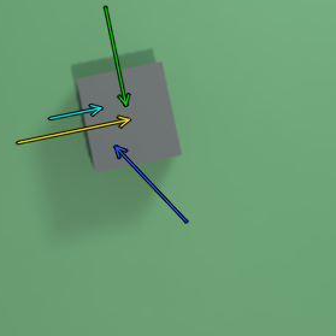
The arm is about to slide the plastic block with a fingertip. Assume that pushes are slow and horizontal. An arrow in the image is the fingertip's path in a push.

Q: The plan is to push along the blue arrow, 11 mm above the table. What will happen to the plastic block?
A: It slides, and turns clockwise by about 20° (seen from above).
